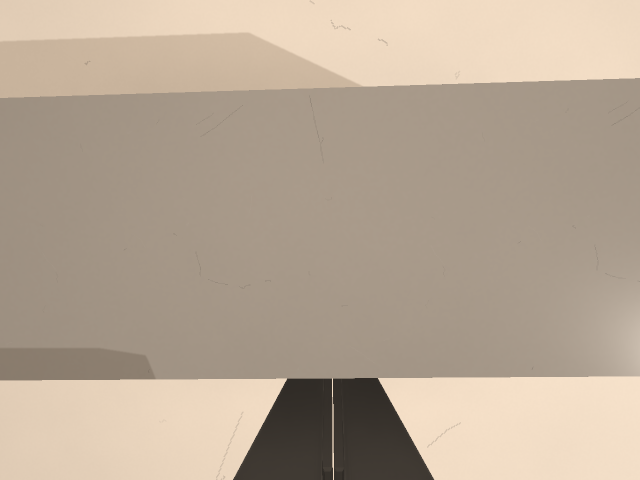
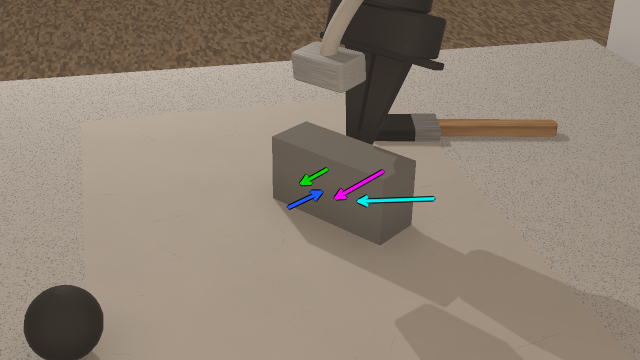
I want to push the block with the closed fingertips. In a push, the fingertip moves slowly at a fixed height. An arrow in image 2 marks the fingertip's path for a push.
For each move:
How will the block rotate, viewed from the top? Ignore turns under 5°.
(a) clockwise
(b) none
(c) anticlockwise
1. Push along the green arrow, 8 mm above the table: c
